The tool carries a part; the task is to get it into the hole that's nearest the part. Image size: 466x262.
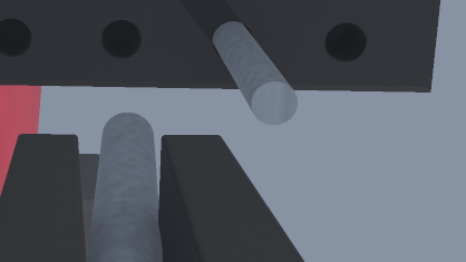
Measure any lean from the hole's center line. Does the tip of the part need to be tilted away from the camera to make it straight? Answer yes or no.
no

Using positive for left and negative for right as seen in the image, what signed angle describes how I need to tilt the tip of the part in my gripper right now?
3°

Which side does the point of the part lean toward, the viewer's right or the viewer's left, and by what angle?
The viewer's right, 3°

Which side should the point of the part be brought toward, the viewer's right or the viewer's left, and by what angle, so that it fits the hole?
The viewer's left, 3°

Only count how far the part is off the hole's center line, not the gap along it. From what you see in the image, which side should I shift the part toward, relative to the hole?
The right

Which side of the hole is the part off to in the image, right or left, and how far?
Left, 1.2 mm
